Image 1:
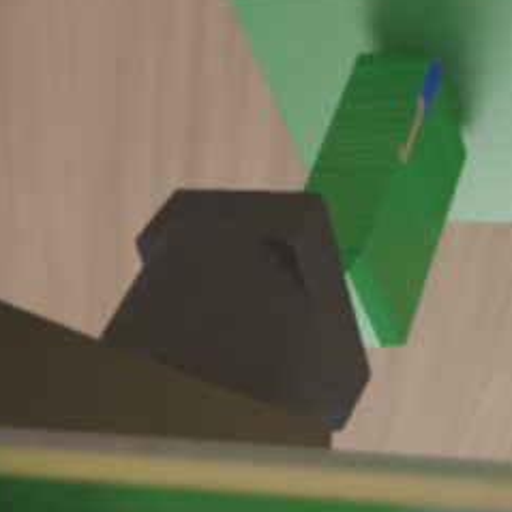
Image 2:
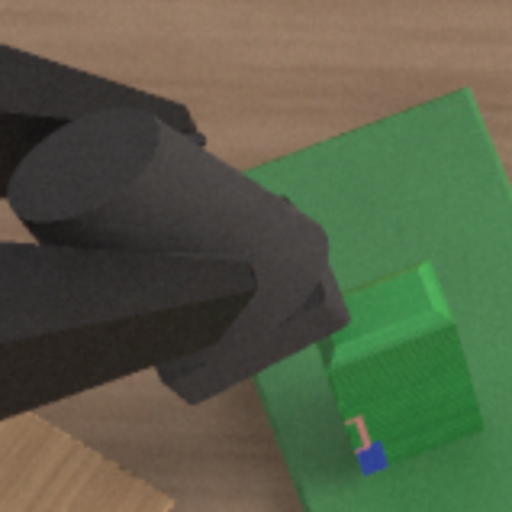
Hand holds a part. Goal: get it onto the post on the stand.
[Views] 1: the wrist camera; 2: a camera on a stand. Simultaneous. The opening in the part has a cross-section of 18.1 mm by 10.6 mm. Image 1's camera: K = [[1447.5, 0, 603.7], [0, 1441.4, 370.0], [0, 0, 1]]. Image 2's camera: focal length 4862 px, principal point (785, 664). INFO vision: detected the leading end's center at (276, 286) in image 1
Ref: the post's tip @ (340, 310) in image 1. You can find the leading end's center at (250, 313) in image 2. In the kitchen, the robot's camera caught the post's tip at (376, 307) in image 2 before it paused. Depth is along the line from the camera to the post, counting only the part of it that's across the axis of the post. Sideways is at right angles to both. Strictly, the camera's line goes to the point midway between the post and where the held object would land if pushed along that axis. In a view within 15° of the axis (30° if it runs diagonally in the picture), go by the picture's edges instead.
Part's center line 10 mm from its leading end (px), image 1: (237, 345)
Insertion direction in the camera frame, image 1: [0.18, -0.80, 0.58]
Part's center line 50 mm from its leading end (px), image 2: (87, 168)
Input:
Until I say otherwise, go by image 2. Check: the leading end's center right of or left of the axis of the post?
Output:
Left
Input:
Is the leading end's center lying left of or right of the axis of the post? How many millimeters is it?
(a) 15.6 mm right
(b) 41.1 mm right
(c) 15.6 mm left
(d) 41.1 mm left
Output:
c
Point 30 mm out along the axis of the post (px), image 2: (343, 199)
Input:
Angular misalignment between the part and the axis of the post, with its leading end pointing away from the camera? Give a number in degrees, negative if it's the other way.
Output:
1
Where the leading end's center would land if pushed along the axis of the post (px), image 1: (303, 219)
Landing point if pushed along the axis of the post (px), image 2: (262, 345)
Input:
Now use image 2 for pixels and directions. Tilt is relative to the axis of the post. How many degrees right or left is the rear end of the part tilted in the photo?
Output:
14° left.
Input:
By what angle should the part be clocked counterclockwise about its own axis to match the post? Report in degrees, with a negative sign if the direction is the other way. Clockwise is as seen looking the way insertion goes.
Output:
0
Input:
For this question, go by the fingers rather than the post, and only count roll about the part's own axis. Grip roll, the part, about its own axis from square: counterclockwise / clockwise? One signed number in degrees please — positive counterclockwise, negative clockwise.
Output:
0
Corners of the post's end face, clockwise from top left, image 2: (319, 306), (417, 269), (433, 308), (335, 346)
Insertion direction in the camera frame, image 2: [0.06, 0.38, 0.92]
